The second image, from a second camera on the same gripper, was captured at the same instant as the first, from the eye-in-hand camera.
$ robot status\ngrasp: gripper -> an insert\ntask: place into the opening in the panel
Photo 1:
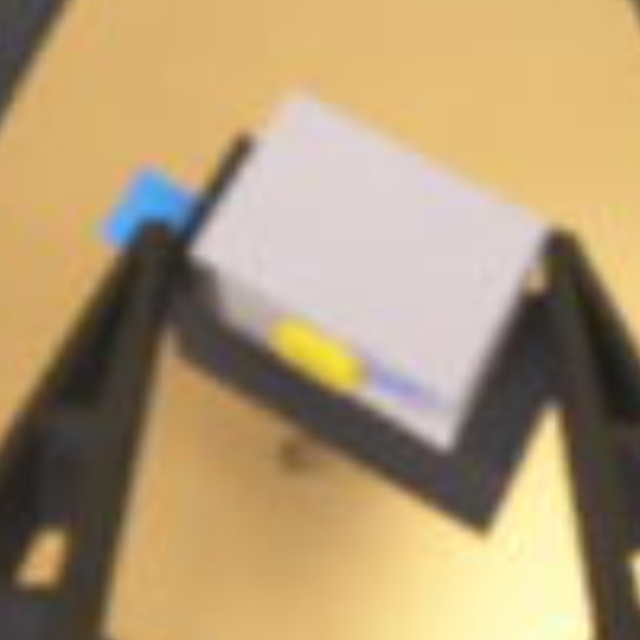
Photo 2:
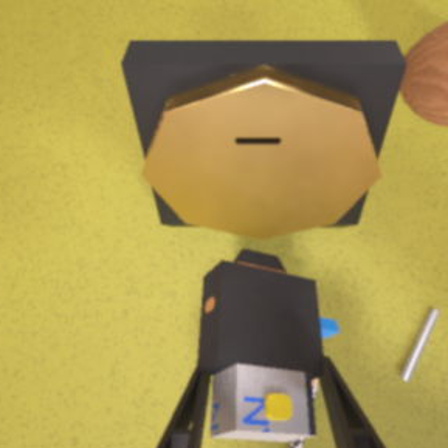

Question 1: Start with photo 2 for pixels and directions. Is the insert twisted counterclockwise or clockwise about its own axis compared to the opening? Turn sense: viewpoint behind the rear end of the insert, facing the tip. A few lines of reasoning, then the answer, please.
Across its tip, its midline runs from (241, 249) to (277, 258)
Matched to the opening, that would run from (239, 253) to (280, 253)
So it's rolled about 28° clockwise
Answer: clockwise
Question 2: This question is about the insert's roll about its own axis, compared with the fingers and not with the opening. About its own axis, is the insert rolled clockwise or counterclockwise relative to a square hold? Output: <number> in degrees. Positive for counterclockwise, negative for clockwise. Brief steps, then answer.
Across its tip, its midline runs from (241, 249) to (277, 258)
Square in the fingers, that would run from (239, 253) to (280, 253)
So it's rolled about 28° clockwise
Answer: -28
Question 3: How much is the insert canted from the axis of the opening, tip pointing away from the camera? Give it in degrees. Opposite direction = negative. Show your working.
If it were straight, the insert would be seen about 61° from end-on
It's seen about 66° from end-on
Its rear end leans 66 - 61 = 5° away from the camera, so its tip points toward the camera
Answer: -5
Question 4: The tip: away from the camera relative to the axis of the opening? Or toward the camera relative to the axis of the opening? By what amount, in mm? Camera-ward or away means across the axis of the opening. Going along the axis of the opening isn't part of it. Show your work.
Tip at (259, 253), opening at (258, 140)
Gap along the axis ≈ 55.4 mm
Pushed straight in, it lands at (257, 137)
Its miss has a component of 2.9 px toward the camera
Scale that way ≈ 1.59 px/mm
Offset = 2.9 / 1.59 = 1.8 mm
Answer: 1.8 mm toward
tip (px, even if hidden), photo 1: (363, 402)
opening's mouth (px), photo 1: (357, 458)
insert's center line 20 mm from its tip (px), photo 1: (365, 346)
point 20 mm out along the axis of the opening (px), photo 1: (358, 435)
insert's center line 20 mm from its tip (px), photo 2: (260, 316)
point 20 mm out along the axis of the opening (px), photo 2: (258, 176)
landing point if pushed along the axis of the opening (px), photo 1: (358, 473)
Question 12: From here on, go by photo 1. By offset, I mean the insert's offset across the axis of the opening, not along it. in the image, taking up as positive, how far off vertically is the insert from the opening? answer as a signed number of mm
-1.9 mm
